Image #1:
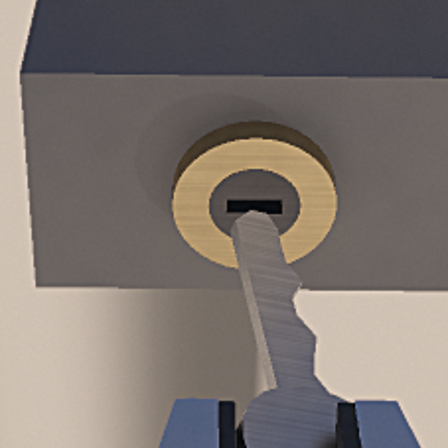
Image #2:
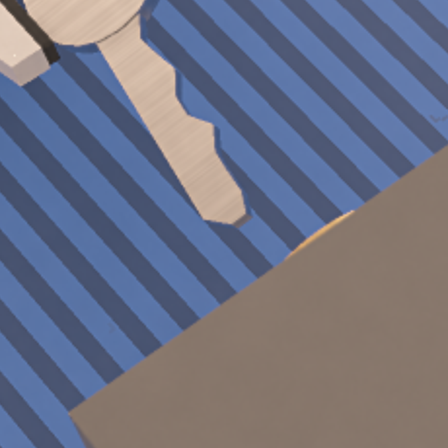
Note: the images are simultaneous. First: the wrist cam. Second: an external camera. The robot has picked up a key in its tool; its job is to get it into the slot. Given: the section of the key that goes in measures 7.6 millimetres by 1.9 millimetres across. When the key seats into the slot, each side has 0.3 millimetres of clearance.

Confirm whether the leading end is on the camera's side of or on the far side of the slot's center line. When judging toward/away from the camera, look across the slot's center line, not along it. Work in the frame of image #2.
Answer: Far side
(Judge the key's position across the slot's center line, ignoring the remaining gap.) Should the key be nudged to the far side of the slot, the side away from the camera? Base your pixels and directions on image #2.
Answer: No
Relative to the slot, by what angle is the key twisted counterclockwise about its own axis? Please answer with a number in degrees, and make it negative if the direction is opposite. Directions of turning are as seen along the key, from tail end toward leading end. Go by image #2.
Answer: -20
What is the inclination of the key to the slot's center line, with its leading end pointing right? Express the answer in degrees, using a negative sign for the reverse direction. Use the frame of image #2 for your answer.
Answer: -8
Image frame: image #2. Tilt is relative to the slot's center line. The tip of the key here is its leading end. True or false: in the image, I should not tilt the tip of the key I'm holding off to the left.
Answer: True
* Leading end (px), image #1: [256, 217]
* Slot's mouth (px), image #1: [254, 206]
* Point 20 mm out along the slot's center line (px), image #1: [258, 294]
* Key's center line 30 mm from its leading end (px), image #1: [300, 379]
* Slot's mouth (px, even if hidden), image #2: [331, 279]
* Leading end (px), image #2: [242, 220]
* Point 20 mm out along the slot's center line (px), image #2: [231, 164]
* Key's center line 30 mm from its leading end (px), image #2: [135, 48]
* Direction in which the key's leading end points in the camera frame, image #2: [0.53, 0.72, -0.44]
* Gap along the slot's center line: 20.0 mm
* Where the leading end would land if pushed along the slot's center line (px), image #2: [338, 333]
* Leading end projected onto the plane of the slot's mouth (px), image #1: [252, 132]
